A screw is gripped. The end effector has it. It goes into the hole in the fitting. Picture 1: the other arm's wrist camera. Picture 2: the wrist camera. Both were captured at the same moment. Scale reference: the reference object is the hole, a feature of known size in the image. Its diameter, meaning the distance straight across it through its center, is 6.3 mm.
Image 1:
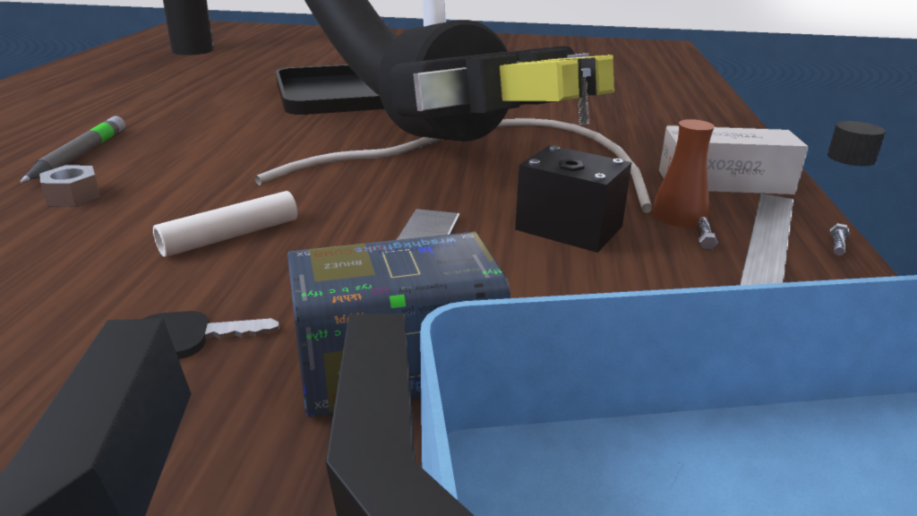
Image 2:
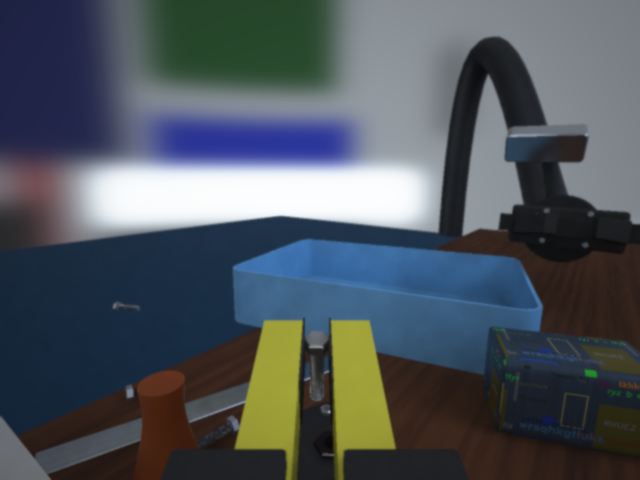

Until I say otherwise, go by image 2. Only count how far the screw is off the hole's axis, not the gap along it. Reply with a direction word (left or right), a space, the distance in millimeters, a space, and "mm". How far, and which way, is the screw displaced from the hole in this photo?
left 5.4 mm
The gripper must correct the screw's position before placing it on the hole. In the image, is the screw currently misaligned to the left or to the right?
To the left
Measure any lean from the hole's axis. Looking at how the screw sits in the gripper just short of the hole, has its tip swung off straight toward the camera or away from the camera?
Its tip has swung 14° away from the camera.
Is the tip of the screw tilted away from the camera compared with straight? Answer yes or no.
yes
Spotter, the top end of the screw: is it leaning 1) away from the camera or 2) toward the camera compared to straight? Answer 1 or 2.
2
